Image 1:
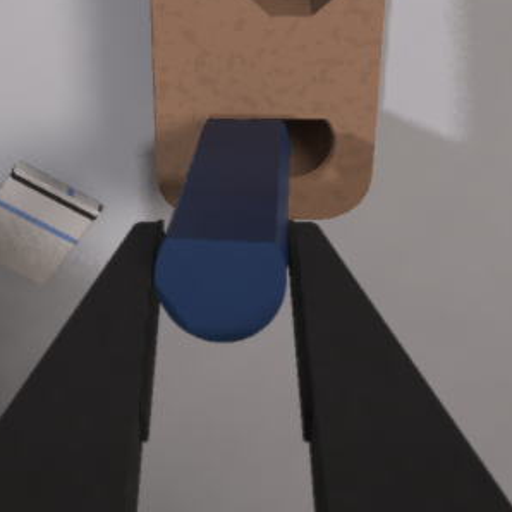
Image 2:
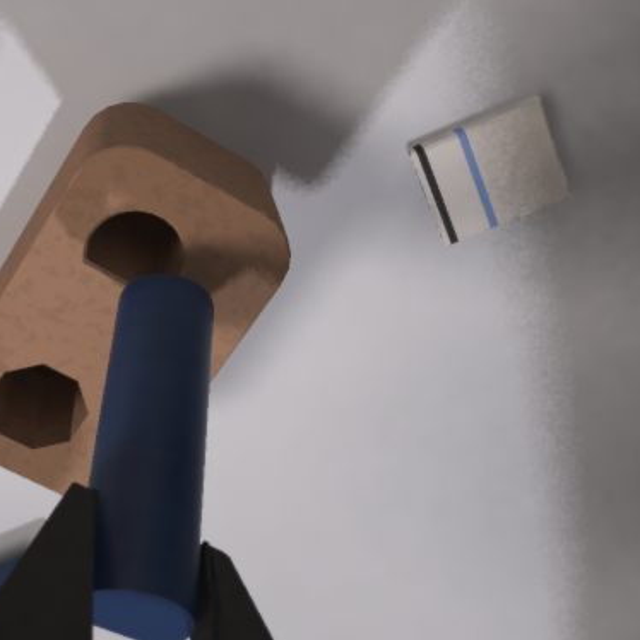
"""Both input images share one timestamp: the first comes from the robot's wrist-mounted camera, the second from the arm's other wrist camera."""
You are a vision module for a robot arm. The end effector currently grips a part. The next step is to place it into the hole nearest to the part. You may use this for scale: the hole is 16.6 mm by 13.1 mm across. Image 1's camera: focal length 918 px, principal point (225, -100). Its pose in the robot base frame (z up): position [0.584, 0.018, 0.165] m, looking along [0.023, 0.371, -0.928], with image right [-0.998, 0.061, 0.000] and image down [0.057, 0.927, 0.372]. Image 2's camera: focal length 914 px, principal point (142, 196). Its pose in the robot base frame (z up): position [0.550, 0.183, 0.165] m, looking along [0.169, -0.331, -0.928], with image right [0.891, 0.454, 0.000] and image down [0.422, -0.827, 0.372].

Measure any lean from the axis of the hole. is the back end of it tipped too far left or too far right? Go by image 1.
left
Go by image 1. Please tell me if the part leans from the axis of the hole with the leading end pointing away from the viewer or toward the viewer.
away
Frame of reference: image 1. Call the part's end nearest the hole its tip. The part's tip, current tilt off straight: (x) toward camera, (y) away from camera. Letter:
y
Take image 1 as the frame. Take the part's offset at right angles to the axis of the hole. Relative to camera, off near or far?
Near
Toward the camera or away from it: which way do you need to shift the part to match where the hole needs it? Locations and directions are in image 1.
Away
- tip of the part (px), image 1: (244, 144)
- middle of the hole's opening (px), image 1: (287, 143)
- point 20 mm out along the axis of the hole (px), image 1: (295, 219)
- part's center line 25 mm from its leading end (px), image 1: (235, 195)
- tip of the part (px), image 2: (166, 307)
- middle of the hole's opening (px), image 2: (135, 257)
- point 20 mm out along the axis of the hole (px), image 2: (134, 315)
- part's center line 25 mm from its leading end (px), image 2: (151, 433)
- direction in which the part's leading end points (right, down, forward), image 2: [0.10, -0.65, 0.75]
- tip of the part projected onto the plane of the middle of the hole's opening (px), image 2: (165, 293)
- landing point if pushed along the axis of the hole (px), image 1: (244, 128)
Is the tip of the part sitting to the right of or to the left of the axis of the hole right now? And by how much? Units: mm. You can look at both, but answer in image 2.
5.0 mm right
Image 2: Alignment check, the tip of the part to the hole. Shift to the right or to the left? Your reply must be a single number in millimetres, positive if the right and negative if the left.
-5.0
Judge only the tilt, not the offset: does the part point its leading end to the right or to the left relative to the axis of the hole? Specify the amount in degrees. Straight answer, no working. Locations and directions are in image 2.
6° right
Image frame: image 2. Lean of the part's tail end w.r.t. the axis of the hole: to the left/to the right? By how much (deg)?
6° left
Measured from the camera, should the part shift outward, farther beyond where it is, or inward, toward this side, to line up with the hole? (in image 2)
Inward
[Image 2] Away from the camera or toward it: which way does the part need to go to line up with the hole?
toward
